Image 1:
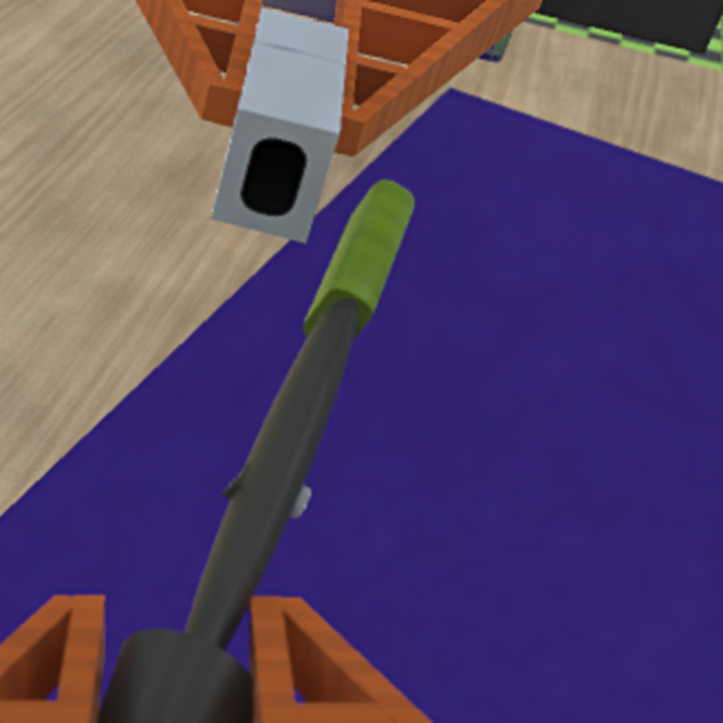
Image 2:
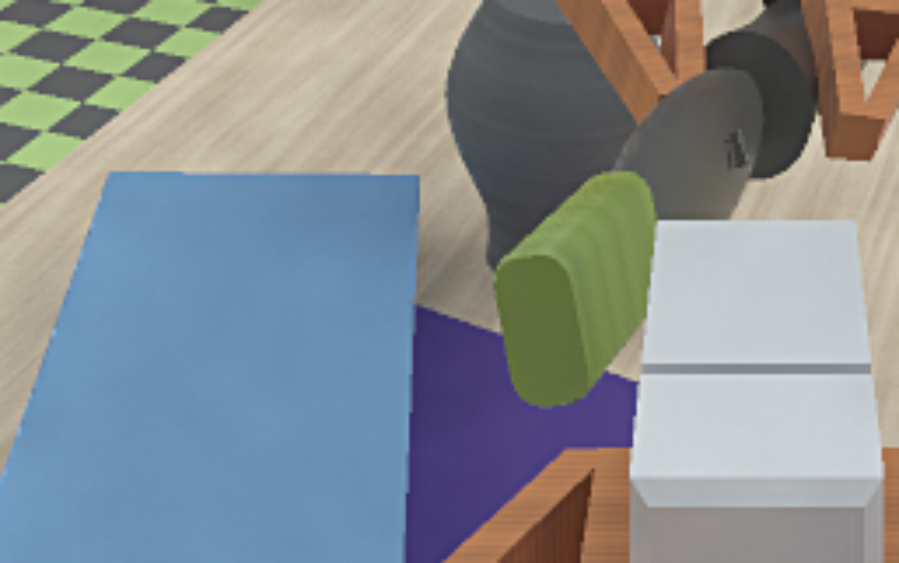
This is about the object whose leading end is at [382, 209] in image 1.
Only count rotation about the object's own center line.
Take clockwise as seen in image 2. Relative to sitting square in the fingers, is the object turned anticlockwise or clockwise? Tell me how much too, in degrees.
20.7° anticlockwise
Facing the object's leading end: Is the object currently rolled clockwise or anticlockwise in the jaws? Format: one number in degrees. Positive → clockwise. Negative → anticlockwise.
-20.7
